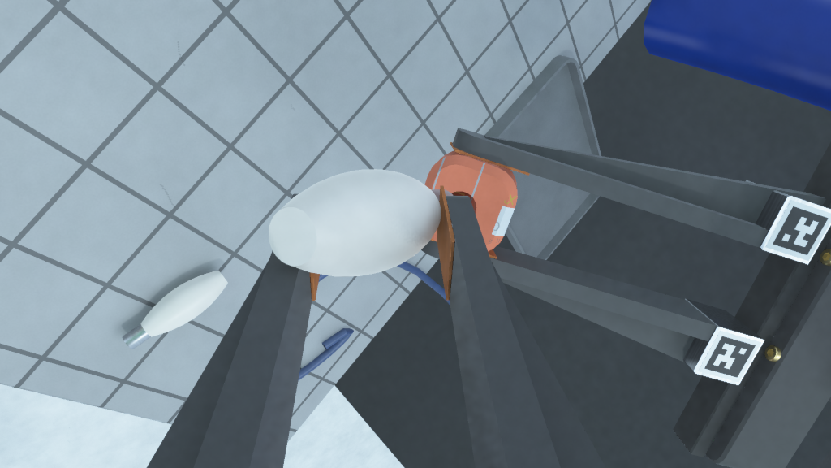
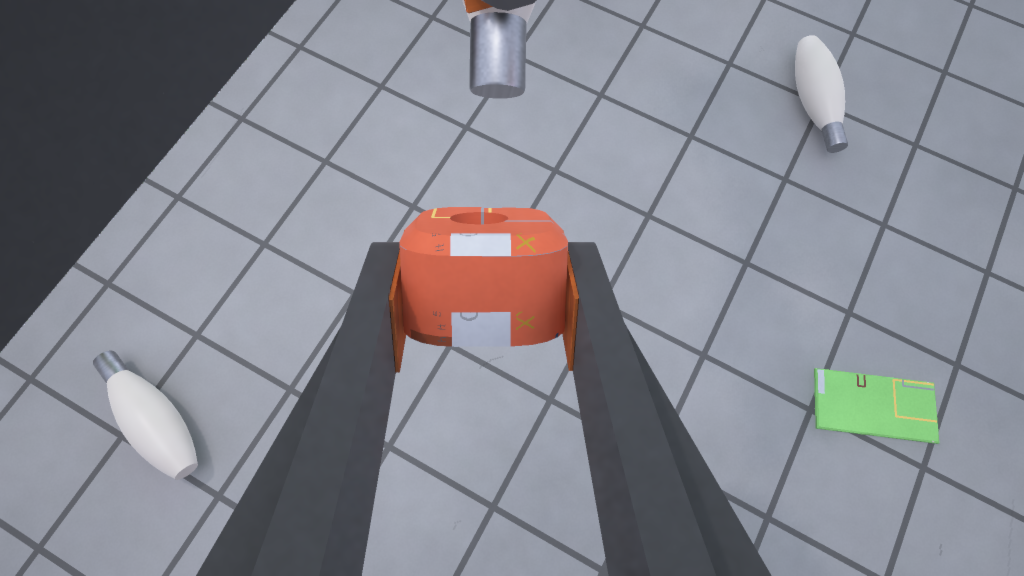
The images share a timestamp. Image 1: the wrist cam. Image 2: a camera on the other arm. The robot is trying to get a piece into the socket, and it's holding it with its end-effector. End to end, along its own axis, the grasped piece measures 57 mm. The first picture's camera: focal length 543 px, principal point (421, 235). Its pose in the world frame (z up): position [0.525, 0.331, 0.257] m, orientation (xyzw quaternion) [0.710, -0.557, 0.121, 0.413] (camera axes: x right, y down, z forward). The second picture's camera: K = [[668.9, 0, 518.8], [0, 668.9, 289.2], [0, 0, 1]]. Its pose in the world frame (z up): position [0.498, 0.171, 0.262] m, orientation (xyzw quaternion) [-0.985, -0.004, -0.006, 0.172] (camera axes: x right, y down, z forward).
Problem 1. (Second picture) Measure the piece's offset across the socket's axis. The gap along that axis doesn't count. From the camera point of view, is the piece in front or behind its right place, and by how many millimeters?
Behind, 4 mm

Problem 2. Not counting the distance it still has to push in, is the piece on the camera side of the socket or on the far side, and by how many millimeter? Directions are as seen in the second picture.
On the far side, 4 mm.

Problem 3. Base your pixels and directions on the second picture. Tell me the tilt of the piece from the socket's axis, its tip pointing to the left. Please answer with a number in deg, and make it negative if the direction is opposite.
+1

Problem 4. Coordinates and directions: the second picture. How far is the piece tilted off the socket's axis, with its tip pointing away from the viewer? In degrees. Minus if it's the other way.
-16

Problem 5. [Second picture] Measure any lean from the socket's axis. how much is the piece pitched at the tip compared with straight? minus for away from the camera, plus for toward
+16°
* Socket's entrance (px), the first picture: (459, 207)
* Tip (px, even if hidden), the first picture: (441, 207)
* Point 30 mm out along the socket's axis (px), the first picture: (447, 234)
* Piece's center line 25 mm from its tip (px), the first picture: (393, 216)
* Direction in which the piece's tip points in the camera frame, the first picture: [0.41, -0.12, 0.90]
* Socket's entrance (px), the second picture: (479, 217)
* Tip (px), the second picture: (497, 91)
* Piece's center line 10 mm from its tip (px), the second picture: (498, 26)
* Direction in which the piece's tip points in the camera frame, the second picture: [-0.02, 1.00, 0.03]
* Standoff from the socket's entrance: 19 mm
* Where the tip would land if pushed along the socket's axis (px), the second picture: (497, 213)
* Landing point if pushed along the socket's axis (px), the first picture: (449, 193)

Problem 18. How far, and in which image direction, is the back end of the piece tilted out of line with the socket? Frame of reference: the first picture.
15° to the left

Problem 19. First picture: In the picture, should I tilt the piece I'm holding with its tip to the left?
Yes
